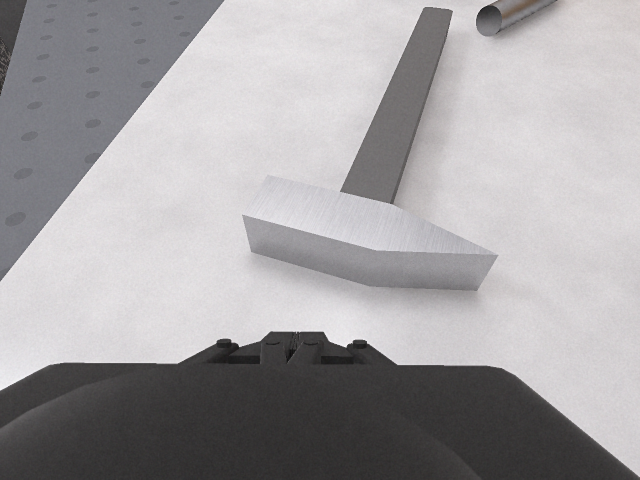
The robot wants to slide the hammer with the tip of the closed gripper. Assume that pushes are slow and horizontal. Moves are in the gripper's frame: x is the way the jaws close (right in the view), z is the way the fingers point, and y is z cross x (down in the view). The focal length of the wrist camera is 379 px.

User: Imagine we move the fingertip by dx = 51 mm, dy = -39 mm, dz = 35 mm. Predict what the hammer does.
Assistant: It slides, and turns counterclockwise by about 20° (seen from above).

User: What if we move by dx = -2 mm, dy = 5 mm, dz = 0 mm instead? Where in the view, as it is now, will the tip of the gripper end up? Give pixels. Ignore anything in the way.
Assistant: [292, 359]
